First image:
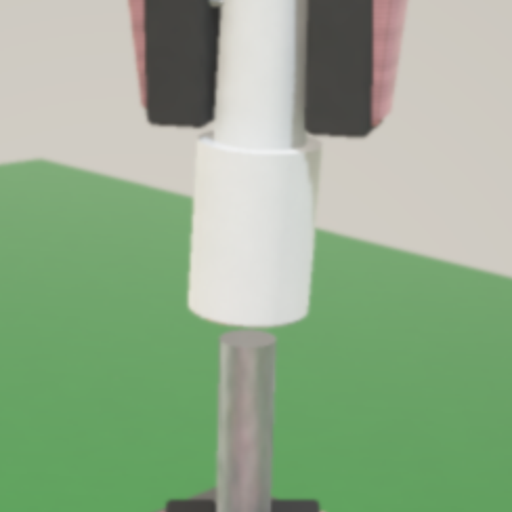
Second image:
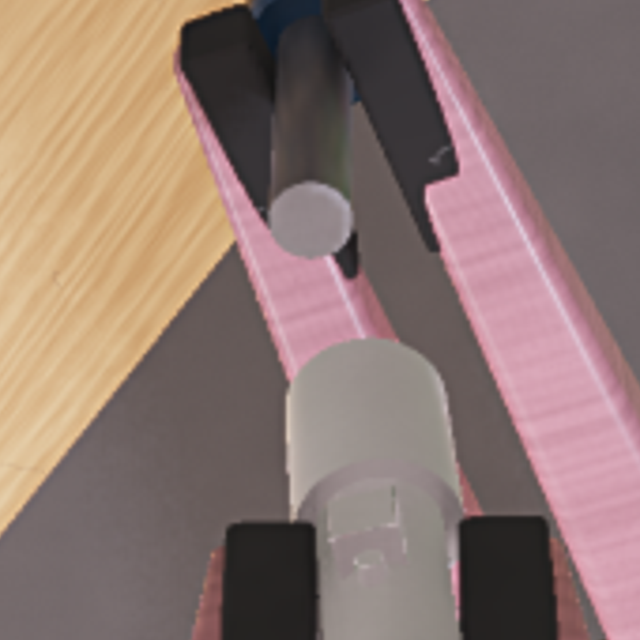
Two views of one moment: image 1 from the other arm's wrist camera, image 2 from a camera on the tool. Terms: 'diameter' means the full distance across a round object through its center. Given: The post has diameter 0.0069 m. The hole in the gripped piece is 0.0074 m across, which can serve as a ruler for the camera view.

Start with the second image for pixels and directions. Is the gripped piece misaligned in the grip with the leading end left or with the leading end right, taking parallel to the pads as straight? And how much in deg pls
3° left
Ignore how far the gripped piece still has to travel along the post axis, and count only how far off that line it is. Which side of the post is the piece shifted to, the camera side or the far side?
The far side, 12.7 mm.
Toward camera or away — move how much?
12.7 mm toward the camera.
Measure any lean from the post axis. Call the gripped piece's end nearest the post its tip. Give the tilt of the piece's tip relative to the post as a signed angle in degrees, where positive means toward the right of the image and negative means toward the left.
-3°
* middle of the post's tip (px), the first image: [247, 338]
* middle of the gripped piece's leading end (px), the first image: [247, 309]
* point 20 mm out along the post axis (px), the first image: [251, 172]
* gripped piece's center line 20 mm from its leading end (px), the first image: [261, 124]
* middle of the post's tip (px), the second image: [310, 221]
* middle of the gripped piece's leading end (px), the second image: [365, 406]
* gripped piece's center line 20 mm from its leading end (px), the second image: [381, 544]
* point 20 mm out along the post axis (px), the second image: [307, 344]
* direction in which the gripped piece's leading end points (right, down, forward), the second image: [-0.03, -0.56, 0.82]
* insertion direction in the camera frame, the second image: [0.02, -0.57, 0.82]
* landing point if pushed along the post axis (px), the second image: [365, 358]
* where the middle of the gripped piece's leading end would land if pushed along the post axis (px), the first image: [246, 375]
